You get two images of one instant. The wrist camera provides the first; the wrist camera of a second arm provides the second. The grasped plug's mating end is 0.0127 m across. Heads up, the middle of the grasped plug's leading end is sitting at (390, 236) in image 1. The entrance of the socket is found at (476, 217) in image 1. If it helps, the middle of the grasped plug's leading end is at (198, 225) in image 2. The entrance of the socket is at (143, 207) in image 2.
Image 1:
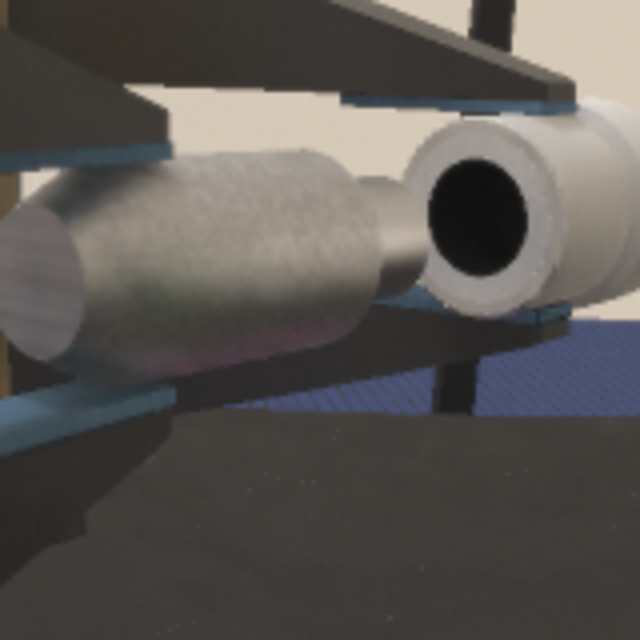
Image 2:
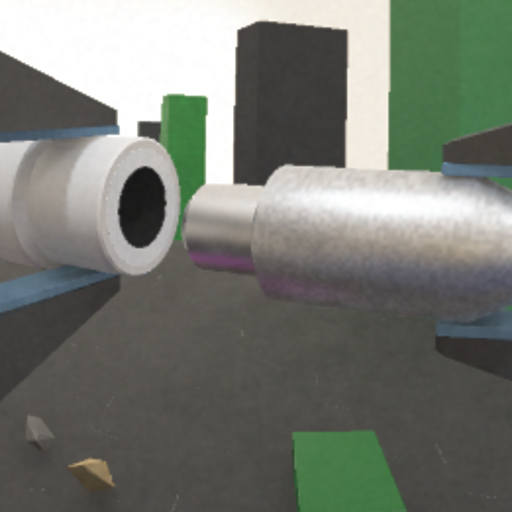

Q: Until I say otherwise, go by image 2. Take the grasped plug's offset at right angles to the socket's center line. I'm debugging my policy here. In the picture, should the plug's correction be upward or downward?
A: Upward

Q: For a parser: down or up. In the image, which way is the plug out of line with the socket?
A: down

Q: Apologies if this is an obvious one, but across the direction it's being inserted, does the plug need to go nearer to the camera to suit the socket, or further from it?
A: further

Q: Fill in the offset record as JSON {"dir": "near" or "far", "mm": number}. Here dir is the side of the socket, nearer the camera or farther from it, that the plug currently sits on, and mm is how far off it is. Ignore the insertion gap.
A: {"dir": "near", "mm": 2.6}
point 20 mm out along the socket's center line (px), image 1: (365, 234)
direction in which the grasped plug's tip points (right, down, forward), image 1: [0.52, 0.01, 0.86]
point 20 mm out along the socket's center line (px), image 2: (255, 219)
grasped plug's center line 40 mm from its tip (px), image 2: (473, 247)
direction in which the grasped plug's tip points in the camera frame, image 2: [-0.93, -0.01, 0.37]
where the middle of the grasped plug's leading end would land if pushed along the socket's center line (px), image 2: (132, 217)
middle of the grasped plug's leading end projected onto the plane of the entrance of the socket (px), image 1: (454, 226)
